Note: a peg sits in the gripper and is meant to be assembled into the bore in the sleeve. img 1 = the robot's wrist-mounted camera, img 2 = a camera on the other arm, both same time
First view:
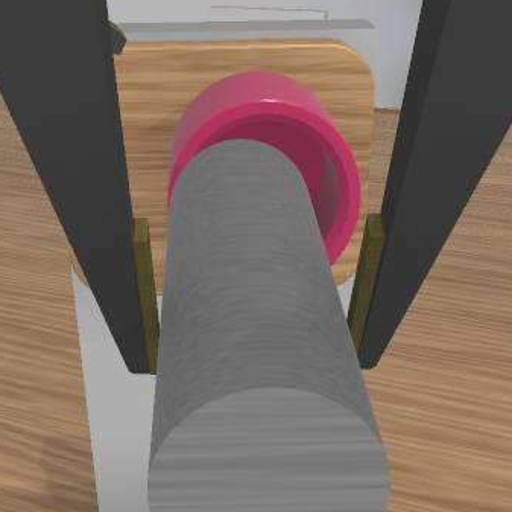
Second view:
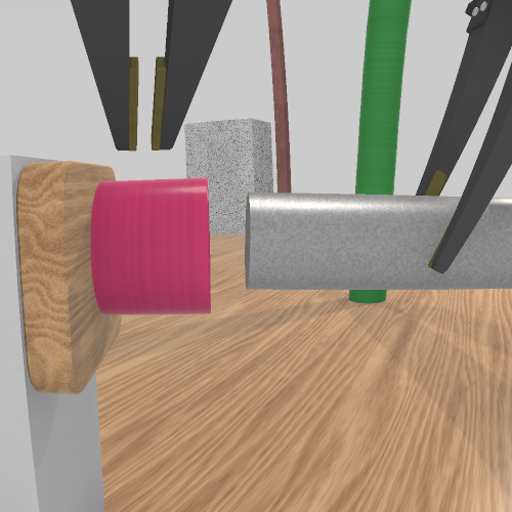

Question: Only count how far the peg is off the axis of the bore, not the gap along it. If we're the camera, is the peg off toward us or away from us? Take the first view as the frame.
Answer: toward us
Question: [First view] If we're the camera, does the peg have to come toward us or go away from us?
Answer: away from us
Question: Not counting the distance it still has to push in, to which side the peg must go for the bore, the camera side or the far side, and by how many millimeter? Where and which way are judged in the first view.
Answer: To the far side, 3.2 mm.
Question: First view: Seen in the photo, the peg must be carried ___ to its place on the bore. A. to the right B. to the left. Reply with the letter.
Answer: A
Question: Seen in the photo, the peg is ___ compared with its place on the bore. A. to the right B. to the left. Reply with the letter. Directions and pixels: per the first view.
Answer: B
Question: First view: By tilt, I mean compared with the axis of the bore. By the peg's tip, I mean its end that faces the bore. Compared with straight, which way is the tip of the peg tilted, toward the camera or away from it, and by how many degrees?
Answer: Toward the camera, 2°
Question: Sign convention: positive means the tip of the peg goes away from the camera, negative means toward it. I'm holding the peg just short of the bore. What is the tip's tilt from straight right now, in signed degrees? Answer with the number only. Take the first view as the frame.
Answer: -2
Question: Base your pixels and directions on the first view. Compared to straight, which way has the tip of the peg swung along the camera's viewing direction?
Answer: Toward the camera
